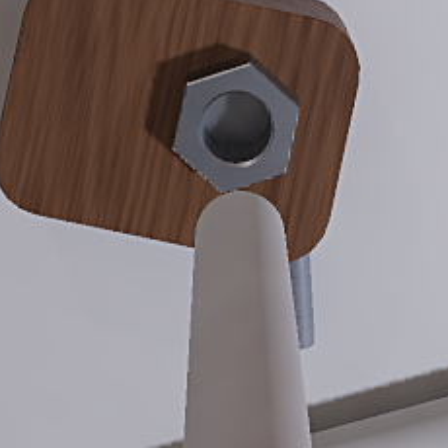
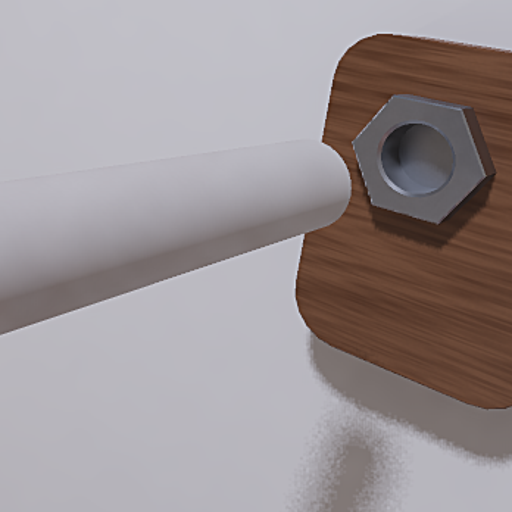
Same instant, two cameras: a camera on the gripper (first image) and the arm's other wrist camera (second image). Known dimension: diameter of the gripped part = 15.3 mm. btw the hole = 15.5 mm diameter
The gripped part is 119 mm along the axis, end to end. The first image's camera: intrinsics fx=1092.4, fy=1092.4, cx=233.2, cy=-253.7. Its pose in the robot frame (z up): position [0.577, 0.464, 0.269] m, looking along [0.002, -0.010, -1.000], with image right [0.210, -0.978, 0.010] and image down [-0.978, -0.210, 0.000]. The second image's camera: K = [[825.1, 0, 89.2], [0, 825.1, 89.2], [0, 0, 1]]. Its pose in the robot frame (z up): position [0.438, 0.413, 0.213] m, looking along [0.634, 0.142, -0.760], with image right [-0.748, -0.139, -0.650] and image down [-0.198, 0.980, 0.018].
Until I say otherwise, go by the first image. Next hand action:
It's lined up and straight, so push it straight in.
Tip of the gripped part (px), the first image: (240, 235)
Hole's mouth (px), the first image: (236, 129)
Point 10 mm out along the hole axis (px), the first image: (237, 145)
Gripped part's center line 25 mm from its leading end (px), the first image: (242, 311)
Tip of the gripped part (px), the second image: (308, 183)
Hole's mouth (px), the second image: (414, 158)
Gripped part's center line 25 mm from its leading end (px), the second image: (232, 201)
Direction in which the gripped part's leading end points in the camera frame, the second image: [0.65, -0.02, 0.76]
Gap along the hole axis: 52.1 mm
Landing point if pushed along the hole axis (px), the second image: (414, 158)
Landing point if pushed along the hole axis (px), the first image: (236, 129)
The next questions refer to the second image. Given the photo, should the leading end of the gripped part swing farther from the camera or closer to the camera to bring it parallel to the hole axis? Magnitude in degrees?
0°
